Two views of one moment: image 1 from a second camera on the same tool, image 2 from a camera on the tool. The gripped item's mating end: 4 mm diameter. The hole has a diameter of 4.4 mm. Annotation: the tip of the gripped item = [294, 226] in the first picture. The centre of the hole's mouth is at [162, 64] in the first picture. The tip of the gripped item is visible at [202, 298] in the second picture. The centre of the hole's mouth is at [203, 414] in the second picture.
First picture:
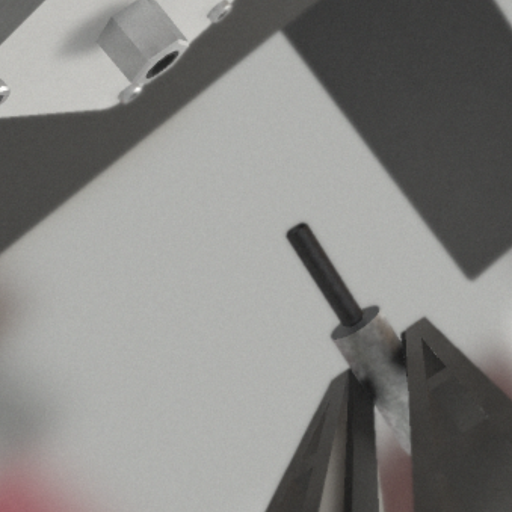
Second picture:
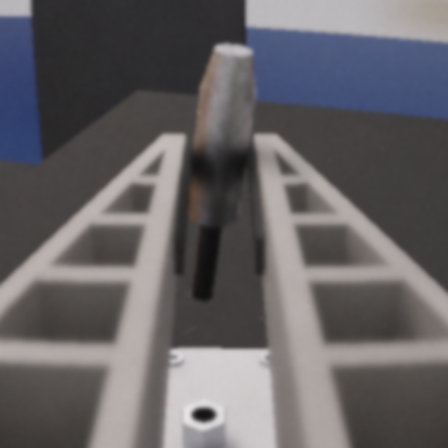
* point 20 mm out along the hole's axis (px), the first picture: [254, 176]
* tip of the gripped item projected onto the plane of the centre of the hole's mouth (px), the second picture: [203, 417]
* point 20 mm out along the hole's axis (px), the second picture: [202, 337]
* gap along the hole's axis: 30 mm
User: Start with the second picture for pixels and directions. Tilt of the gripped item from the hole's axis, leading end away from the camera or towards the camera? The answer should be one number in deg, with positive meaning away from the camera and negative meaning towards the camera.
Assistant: 2
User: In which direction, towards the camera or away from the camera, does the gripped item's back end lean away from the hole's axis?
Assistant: towards
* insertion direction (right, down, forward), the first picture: [-0.62, -0.75, -0.23]
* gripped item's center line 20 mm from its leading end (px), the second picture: [214, 204]
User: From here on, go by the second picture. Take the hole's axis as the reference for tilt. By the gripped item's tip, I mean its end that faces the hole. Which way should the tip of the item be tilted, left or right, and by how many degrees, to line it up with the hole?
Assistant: Right, 7 degrees
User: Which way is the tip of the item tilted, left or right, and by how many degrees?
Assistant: Left, 7 degrees
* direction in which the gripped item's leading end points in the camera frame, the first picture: [-0.52, -0.83, -0.22]
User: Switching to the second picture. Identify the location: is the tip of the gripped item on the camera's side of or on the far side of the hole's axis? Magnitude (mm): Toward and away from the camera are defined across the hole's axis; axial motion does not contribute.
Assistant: 1 mm to the camera's side
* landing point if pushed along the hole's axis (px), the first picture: [160, 64]
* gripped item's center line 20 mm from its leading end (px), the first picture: [361, 332]
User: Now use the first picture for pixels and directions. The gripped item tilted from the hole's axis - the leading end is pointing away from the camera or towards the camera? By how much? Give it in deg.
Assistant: 1° away
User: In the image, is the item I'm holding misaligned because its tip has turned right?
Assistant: Yes
